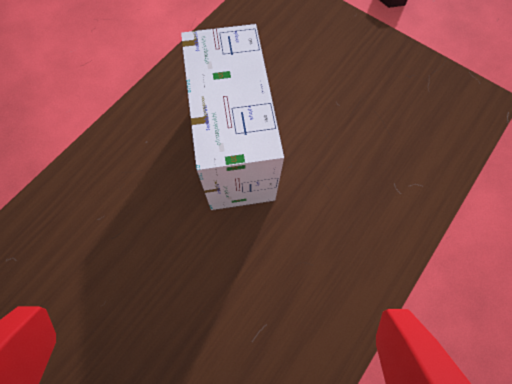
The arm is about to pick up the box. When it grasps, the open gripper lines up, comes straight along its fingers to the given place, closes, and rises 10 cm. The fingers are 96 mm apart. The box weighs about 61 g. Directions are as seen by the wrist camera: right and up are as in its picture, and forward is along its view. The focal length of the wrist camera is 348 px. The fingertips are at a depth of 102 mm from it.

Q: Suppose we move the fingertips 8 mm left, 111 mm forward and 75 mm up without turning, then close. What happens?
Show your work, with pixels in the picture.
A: Open fingertips: [144, 132] and [301, 134]
Their height above the table: 33 mm
Way in: clear.
The fingers overlap it by 50 mm from their tips.
Width at the pads: 44 mm
Once gripped, the pads press on it head-on.
Weight: about 61 g
Center of mass: [232, 123]
The pads can hold that.
Answer: It's held firmly, and lifts cleanly.

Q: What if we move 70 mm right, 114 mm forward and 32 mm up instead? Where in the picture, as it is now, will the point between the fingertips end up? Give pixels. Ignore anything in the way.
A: [350, 202]

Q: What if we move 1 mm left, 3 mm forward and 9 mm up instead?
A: [212, 290]

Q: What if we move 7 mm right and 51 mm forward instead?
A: [246, 279]
